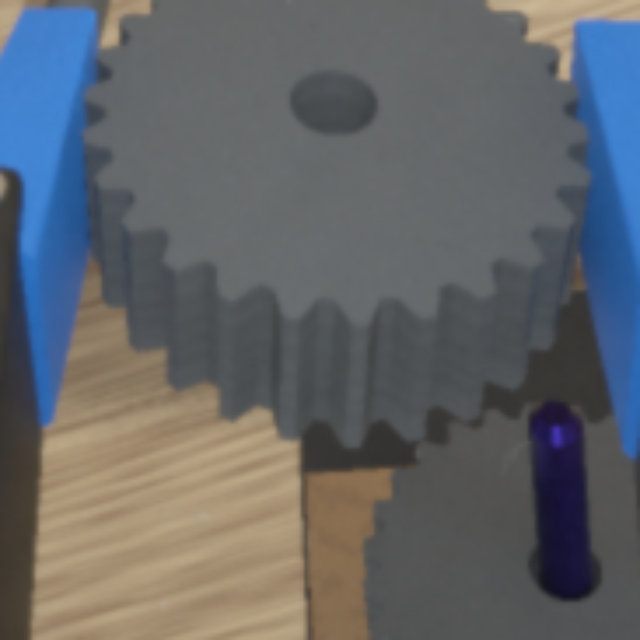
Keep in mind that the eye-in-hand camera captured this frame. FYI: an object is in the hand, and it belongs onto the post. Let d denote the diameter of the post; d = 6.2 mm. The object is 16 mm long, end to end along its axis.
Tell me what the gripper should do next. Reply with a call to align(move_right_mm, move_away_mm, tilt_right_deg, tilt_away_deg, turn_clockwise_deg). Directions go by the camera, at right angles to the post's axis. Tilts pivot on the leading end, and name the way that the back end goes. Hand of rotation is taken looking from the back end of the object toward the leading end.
align(21.8, 9.8, -8, 10, 0)

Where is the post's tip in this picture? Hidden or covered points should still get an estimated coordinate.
(555, 413)

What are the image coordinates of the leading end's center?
(327, 218)

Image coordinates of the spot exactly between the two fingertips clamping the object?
(330, 95)

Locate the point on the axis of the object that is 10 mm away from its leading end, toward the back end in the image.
(331, 146)

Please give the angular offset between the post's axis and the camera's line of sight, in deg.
44

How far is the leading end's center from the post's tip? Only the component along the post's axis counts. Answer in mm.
35.5 mm

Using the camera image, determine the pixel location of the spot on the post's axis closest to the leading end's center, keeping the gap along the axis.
(538, 147)

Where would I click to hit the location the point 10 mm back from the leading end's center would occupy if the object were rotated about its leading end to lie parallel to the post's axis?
(317, 134)

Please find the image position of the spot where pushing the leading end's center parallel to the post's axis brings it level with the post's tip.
(360, 490)
